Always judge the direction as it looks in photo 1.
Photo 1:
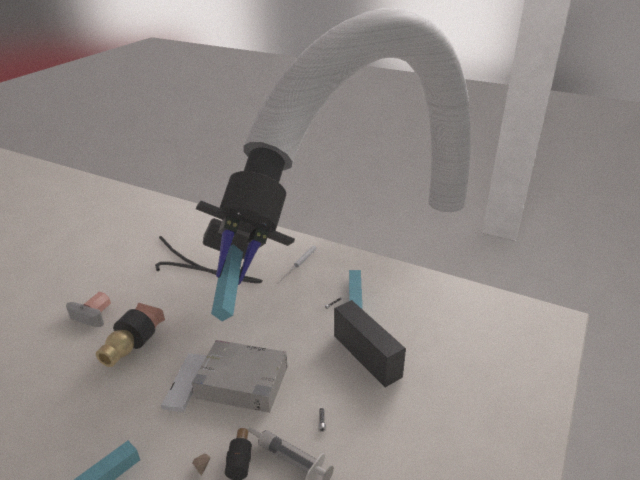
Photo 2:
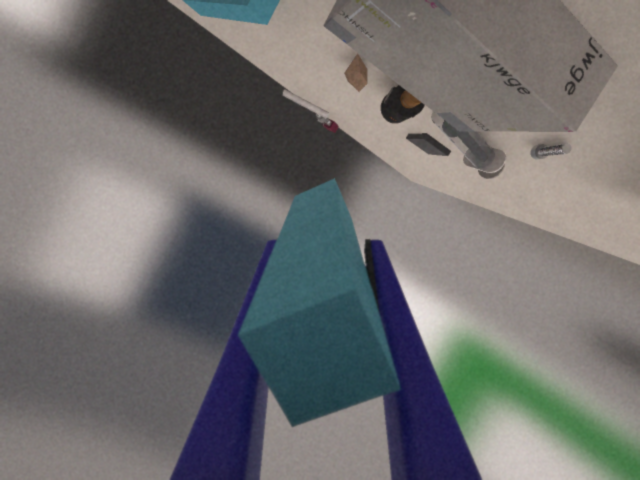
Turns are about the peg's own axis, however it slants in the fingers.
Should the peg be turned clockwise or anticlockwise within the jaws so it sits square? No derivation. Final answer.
anticlockwise
